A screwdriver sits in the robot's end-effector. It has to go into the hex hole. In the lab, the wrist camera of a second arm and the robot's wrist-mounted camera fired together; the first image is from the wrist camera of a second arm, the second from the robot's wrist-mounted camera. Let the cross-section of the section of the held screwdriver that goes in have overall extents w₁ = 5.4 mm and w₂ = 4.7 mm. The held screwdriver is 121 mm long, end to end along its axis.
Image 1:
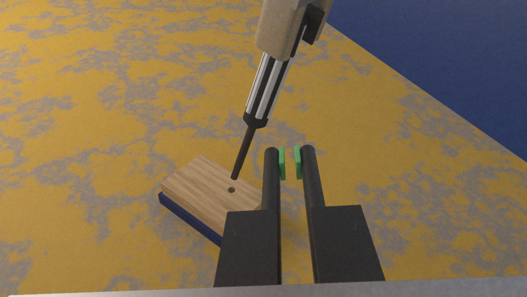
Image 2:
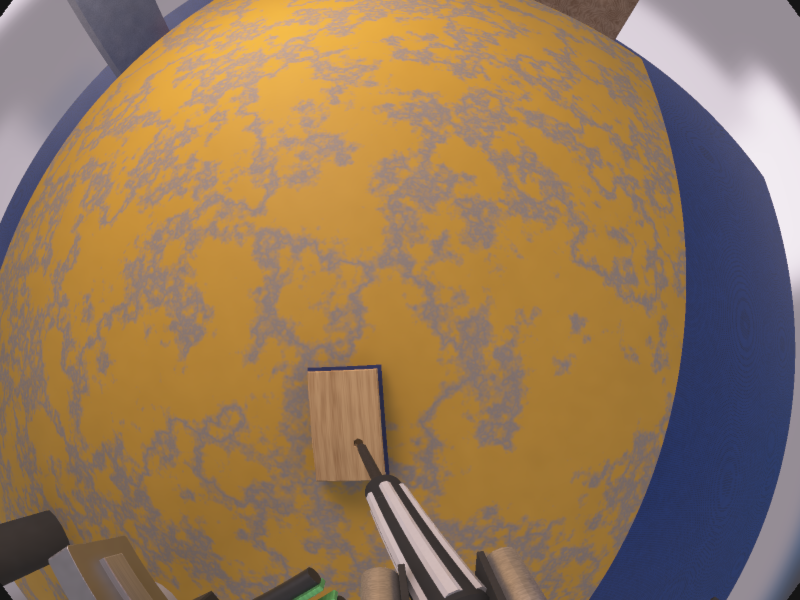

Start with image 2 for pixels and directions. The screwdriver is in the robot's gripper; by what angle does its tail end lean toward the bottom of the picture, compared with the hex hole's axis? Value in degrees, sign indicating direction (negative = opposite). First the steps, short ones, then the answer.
Leading end at (361, 447)
50 mm back along its center line: (383, 490)
If it were straight, that would be at (353, 476)
The difference has a component of 15.2 px toward the bottom of the picture
At about 2.21 px/mm, that's 15.2 / 2.21 = 6.9 mm
Its tail end leans asin(6.9 / 50) = 8° that way, so its leading end points toward the top of the picture
=> 8

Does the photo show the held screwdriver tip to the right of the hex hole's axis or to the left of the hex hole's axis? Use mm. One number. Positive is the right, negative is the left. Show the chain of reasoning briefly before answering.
Leading end at (361, 447), hex hole at (358, 443)
Gap along the axis ≈ 10.4 mm
Pushed straight in, it lands at (362, 443)
Its miss has a component of 4.1 px to the right
Scale that way ≈ 1.71 px/mm
Offset = 4.1 / 1.71 = 2.4 mm
=> 2.4

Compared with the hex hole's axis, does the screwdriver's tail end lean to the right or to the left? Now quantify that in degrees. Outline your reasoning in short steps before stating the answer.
Leading end at (361, 447)
50 mm back along its center line: (383, 490)
If it were straight, that would be at (353, 476)
The difference has a component of 30.0 px to the right
At about 2.51 px/mm, that's 30.0 / 2.51 = 12.0 mm
Its tail end leans asin(12.0 / 50) = 14° that way, so its leading end points to the left
=> 14° right
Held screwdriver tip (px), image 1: (233, 177)
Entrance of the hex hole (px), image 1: (231, 189)
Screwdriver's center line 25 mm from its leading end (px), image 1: (243, 151)
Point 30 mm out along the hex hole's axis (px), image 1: (231, 159)
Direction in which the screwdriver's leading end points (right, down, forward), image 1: [-0.31, 0.77, 0.56]
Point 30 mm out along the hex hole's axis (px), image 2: (353, 456)
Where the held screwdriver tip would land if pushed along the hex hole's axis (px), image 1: (233, 187)
